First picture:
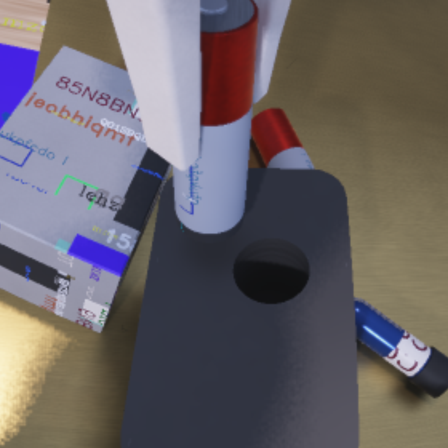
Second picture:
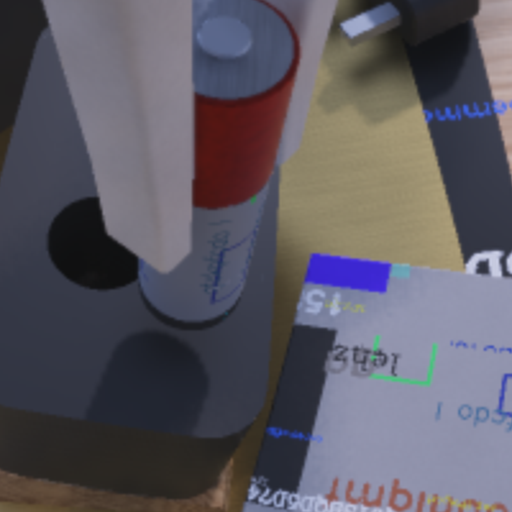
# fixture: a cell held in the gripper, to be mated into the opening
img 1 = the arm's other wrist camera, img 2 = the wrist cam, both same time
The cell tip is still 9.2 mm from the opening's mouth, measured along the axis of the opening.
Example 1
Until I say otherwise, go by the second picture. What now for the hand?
Tilt the cell's rear end 4° right and 3° farther from the camera, pivoting on its tip. Shift the cell 17.5 mm left and 10.2 mm farther from the camera. Then slide it straight in.
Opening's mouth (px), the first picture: [271, 270]
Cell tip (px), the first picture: [209, 216]
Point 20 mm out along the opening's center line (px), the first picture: [272, 229]
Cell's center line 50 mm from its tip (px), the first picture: [211, 68]
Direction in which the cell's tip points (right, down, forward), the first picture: [0.01, 0.75, 0.66]
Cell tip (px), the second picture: [190, 283]
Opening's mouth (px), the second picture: [101, 241]
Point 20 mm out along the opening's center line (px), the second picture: [108, 183]
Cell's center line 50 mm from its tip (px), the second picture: [213, 117]
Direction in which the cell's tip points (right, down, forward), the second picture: [-0.06, 0.54, 0.84]
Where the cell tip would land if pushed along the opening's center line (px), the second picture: [183, 307]
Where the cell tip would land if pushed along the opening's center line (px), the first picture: [212, 234]
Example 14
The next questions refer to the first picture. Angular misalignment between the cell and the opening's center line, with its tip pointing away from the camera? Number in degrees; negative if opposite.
-2
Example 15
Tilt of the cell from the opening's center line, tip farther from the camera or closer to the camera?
Closer
